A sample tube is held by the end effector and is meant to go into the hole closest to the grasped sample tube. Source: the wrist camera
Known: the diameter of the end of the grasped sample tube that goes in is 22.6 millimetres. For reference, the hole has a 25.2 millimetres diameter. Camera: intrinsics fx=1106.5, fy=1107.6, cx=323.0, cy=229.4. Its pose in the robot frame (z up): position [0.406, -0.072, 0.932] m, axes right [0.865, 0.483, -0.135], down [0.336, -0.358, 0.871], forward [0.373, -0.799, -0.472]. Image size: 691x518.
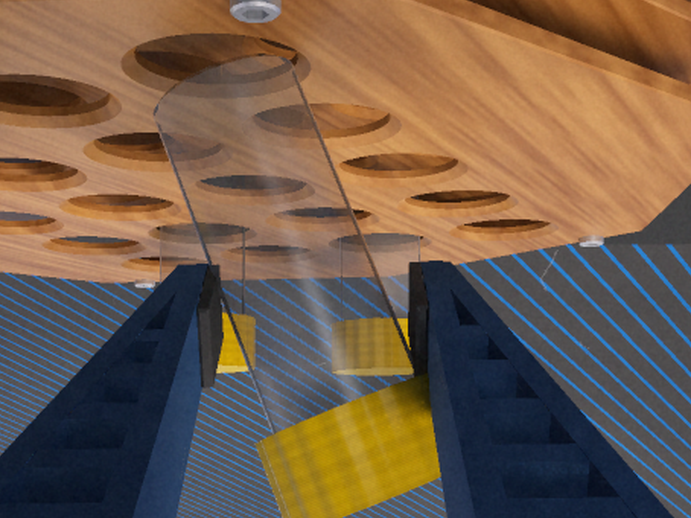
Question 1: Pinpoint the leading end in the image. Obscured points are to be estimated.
[221, 87]

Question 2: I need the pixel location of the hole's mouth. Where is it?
[216, 68]

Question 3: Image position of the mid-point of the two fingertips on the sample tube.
[315, 299]

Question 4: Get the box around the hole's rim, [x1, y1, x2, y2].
[134, 38, 297, 94]

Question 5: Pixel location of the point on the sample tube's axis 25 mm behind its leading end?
[280, 237]

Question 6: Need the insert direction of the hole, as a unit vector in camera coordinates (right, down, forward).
[-0.01, -0.98, 0.20]

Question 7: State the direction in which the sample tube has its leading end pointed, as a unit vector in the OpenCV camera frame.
[-0.37, -0.91, 0.19]

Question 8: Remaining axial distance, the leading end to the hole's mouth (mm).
3.8 mm

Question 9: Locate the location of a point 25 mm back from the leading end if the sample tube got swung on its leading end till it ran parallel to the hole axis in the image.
[220, 249]

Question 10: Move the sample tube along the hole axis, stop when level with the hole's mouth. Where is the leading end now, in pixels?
[221, 63]

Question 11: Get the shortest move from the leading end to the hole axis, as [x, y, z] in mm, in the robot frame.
[0.0, -2.3, -0.5]

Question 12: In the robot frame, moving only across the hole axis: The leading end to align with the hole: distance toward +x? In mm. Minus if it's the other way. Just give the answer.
0.0

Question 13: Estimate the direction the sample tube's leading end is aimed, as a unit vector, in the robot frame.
[-0.55, -0.01, -0.84]

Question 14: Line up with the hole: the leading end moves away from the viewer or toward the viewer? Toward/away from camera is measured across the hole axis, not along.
Away

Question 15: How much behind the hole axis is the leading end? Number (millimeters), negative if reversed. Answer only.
-2.2

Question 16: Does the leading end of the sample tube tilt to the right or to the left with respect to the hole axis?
Left

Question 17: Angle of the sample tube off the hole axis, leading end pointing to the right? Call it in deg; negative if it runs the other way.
-21

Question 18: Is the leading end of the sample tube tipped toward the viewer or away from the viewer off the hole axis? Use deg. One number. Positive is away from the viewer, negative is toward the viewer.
3

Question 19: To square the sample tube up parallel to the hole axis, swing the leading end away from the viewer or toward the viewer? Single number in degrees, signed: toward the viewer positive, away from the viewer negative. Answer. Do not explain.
3
